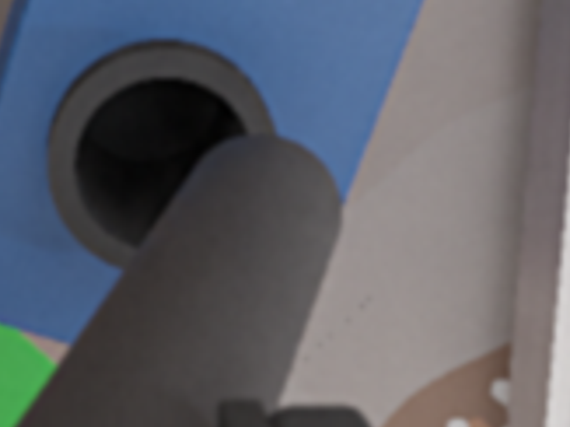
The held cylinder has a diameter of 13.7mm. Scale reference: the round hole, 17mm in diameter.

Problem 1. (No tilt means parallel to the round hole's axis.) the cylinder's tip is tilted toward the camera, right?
no

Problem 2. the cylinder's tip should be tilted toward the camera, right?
yes

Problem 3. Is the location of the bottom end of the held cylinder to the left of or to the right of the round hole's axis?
right

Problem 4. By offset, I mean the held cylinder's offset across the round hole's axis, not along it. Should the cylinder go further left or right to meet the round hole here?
left

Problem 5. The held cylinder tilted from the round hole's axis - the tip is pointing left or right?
right

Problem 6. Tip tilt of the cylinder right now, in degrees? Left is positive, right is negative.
-13°
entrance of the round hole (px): [163, 165]
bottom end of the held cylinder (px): [262, 212]
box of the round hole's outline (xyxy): [74, 76, 253, 251]
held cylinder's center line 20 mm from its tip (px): [226, 281]
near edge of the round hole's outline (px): [137, 81]
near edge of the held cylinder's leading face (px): [241, 136]
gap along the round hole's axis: 18.0 mm
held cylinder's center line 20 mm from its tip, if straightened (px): [290, 287]
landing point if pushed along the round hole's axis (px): [241, 159]
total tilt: 14 degrees
